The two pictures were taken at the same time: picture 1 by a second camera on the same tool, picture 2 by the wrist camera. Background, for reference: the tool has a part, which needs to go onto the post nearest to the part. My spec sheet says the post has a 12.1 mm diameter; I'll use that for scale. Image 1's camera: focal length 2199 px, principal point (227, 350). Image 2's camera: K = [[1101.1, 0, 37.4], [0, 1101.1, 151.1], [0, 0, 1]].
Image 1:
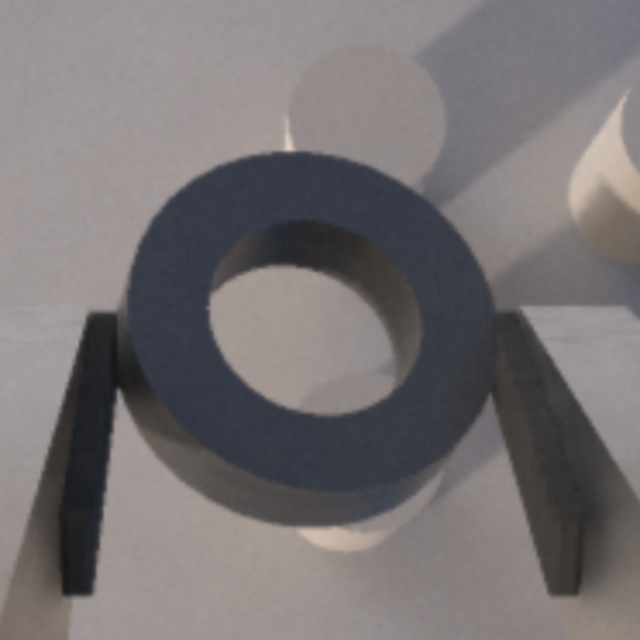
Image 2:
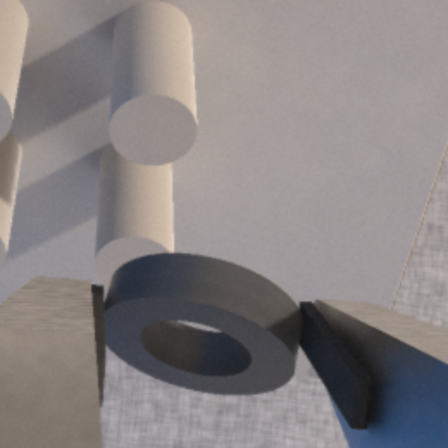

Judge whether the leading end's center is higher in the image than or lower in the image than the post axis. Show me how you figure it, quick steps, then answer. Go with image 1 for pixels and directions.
Leading end at (293, 358), post at (365, 451)
Gap along the axis ≈ 29.8 mm
Pushed straight on, it lands at (281, 415)
Its miss has a component of 36.7 px toward the top of the picture
Scale that way ≈ 13.3 px/mm
Offset = 36.7 / 13.3 = 2.8 mm
Answer: Higher

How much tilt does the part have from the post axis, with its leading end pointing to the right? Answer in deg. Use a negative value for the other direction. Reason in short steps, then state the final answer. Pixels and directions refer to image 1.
Leading end at (293, 358)
10 mm back along its center line: (332, 283)
If it were straight, that would be at (299, 333)
The difference has a component of 34.1 px to the right
At about 17.48 px/mm, that's 34.1 / 17.48 = 2.0 mm
Its rear end leans asin(2.0 / 10) = 12° that way, so its leading end points to the left
Answer: -12

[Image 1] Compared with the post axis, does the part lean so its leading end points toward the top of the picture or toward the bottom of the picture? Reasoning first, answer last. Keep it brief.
Leading end at (293, 358)
10 mm back along its center line: (332, 283)
If it were straight, that would be at (299, 333)
The difference has a component of 52.8 px toward the top of the picture
At about 17.25 px/mm, that's 52.8 / 17.25 = 3.1 mm
Its rear end leans asin(3.1 / 10) = 18° that way, so its leading end points toward the bottom of the picture
Answer: Down
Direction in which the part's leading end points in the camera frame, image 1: [-0.19, 0.44, 0.88]
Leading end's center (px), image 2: (204, 304)
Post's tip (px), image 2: (152, 131)
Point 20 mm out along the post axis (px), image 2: (153, 227)
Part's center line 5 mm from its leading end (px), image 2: (196, 342)
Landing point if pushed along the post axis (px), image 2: (196, 150)

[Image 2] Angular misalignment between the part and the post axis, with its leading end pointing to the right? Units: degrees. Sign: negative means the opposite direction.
14

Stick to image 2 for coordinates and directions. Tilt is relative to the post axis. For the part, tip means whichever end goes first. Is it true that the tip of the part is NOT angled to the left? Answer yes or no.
yes
